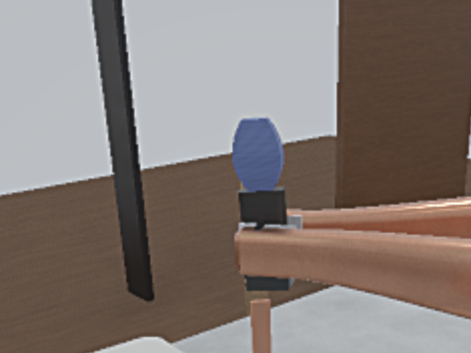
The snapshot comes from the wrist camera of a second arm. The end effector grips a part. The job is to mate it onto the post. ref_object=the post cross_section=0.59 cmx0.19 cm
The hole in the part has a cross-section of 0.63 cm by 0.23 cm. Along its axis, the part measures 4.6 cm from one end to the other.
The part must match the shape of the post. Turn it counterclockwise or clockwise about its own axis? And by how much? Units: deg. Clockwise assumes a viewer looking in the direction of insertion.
counterclockwise, 23.1 degrees
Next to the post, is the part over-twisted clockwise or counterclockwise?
clockwise
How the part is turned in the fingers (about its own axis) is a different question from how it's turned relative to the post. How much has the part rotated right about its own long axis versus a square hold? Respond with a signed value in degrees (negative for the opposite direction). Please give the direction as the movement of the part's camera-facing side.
0.0
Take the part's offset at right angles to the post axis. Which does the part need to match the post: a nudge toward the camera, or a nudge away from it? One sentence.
It needs a nudge away from the camera.
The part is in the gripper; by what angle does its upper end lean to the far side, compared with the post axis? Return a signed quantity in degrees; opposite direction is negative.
0.6
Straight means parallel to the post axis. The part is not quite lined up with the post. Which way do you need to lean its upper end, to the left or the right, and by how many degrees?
To the right, 3.8°
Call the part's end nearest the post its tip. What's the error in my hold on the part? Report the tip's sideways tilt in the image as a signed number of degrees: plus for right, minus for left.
3.8°
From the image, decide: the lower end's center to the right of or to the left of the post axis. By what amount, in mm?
right, 3.3 mm
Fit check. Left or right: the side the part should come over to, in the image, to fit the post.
Left
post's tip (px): [260, 300]
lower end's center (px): [270, 285]
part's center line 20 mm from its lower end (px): [264, 218]
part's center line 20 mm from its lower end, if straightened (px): [268, 218]
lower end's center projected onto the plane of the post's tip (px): [271, 304]
